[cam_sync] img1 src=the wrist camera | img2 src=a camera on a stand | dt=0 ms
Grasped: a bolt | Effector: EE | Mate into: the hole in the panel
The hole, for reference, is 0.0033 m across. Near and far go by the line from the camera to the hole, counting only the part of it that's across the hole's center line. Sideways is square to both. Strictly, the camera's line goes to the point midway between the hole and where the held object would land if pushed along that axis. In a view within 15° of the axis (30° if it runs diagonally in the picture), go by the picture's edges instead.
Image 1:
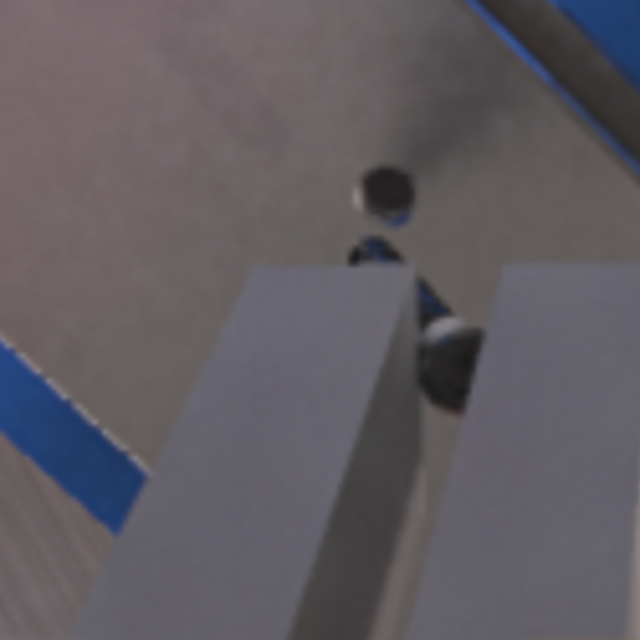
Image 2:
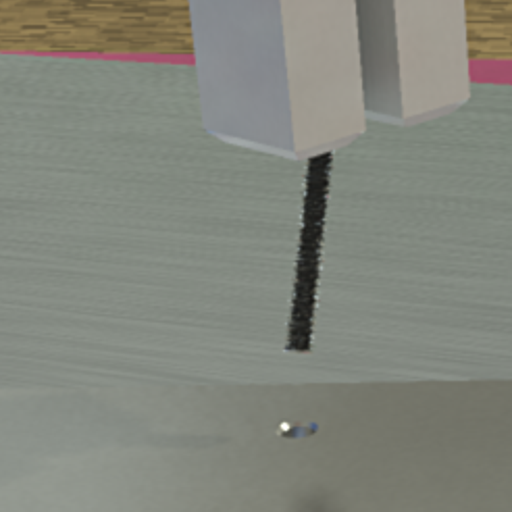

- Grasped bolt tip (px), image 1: [371, 259]
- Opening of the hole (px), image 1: [387, 196]
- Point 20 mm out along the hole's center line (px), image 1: [339, 322]
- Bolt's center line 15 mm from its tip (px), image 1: [428, 327]
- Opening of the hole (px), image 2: [297, 429]
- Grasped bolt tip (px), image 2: [298, 352]
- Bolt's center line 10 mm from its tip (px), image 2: [310, 243]
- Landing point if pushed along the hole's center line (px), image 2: [304, 432]
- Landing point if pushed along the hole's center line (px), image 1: [389, 212]
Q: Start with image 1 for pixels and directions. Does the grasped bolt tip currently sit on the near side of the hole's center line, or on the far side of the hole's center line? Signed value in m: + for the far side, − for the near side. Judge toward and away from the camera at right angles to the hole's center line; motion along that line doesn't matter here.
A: 0.0009
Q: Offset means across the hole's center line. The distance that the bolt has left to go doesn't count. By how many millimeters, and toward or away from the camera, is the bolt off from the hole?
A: 0.9 mm away from the camera.
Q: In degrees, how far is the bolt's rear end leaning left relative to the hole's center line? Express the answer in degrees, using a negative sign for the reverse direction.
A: -16
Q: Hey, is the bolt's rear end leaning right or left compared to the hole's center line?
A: Right
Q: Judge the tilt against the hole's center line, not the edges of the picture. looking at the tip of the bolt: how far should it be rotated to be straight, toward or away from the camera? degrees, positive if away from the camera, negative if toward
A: -13°
